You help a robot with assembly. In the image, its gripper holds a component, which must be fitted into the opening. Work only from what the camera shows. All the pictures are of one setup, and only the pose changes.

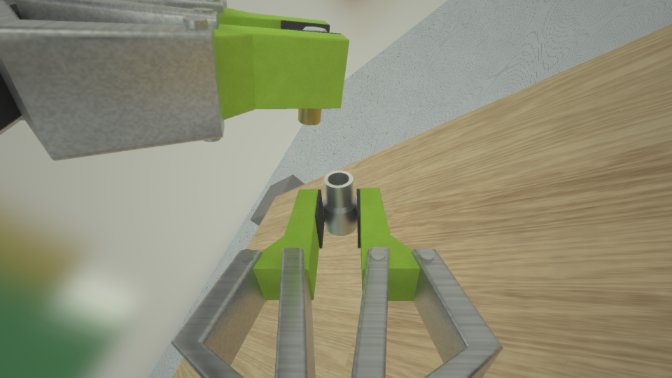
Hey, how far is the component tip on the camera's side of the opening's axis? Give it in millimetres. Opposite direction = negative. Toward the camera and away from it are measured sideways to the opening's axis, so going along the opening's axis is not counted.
-1.9
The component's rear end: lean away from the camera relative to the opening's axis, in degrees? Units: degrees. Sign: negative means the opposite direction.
+2
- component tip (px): (309, 120)
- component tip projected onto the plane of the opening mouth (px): (316, 178)

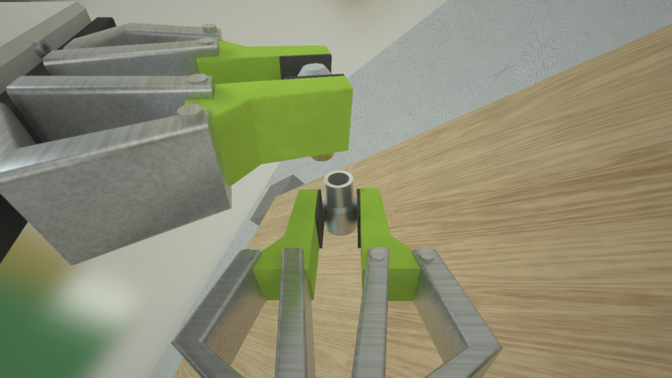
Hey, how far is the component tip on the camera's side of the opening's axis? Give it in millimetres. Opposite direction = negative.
+9.4
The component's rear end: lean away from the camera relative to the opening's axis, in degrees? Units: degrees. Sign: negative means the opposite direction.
0
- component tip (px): (322, 155)
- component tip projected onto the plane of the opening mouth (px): (326, 194)

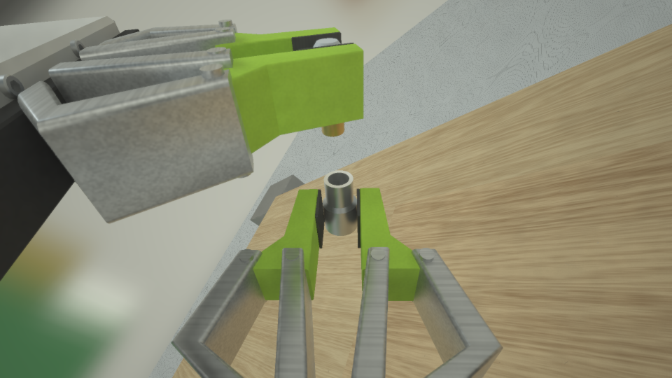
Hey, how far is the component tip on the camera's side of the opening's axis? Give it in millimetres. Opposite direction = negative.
+2.0
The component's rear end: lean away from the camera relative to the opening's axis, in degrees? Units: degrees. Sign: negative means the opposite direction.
0
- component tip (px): (333, 131)
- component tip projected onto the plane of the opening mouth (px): (336, 181)

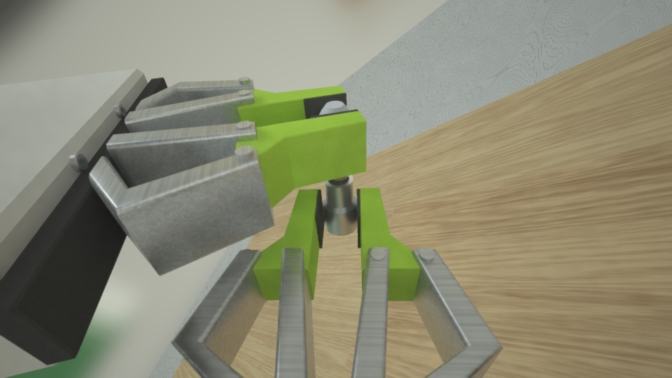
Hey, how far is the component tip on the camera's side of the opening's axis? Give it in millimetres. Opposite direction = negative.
-0.1
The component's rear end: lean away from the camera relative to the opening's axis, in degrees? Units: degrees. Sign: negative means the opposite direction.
0
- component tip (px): (338, 174)
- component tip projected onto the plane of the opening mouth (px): (339, 178)

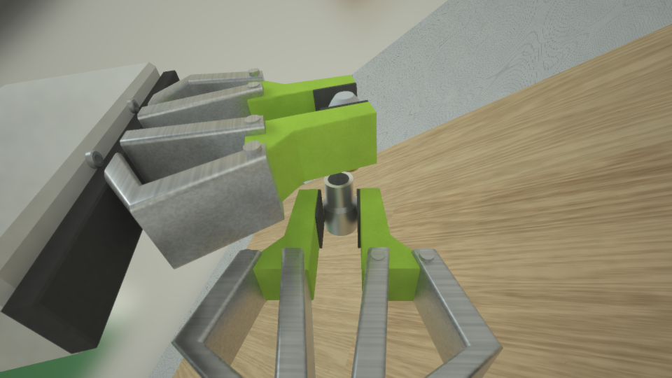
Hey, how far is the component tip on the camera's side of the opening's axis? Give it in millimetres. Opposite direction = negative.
-1.2
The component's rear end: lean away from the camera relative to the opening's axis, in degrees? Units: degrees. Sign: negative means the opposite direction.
-2
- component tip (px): (349, 166)
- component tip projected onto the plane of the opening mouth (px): (350, 176)

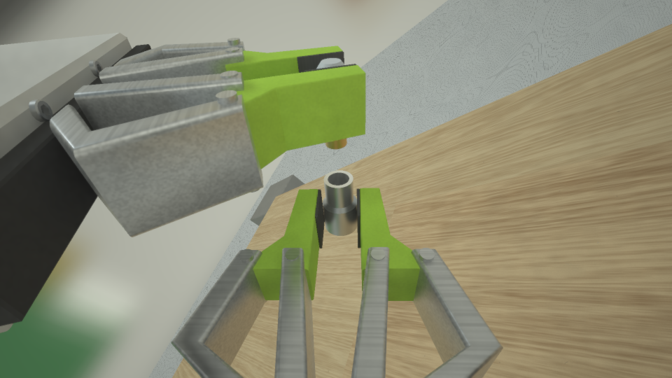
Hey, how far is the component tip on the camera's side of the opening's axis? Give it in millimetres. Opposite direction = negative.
0.0
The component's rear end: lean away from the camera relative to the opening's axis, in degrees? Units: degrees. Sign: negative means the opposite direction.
0
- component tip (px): (336, 144)
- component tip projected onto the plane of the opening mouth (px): (338, 178)
